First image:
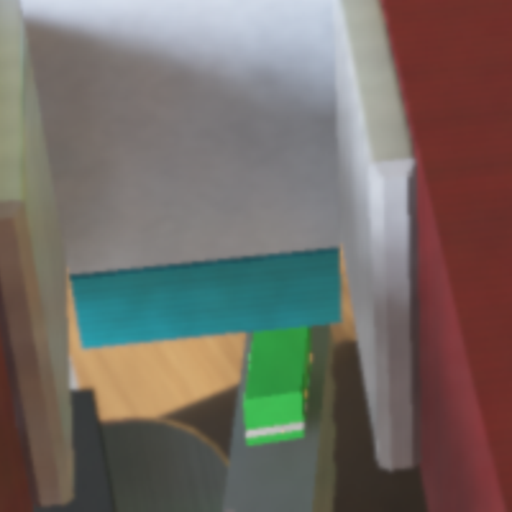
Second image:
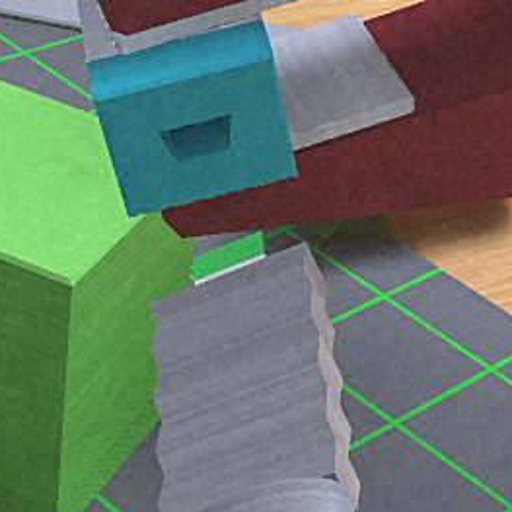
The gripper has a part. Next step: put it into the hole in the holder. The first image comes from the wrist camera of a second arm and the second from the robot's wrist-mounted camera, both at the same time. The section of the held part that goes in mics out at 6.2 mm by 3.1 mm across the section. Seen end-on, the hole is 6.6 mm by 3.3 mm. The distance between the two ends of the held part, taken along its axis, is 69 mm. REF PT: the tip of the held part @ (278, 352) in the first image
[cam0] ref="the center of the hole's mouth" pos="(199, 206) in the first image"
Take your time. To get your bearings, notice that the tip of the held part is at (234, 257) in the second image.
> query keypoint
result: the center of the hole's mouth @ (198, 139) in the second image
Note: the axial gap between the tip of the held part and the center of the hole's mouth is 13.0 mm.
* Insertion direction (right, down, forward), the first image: [-0.07, -0.75, -0.66]
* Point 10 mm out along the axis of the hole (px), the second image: (213, 204)
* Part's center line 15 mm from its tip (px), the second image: (246, 373)
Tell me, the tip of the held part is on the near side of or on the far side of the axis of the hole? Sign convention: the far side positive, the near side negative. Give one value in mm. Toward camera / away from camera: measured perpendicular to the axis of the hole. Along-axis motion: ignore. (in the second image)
3.5
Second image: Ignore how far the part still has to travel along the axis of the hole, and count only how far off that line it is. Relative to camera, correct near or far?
Near
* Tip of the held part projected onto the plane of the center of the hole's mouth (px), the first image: (268, 208)
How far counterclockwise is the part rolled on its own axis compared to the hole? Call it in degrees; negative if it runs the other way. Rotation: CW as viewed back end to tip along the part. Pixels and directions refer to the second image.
13
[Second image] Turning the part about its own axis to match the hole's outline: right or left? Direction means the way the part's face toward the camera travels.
Right
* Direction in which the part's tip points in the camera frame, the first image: [-0.06, -0.70, -0.71]
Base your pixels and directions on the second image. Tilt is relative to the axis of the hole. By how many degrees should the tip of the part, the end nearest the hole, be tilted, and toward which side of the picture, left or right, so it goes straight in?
5° to the left
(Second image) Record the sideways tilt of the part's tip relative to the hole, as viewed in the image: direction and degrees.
Right, 5°
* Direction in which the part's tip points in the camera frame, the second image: [-0.09, -0.74, 0.67]
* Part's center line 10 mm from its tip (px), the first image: (282, 436)
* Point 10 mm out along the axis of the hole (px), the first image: (210, 318)
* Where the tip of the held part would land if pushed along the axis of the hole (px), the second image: (213, 172)
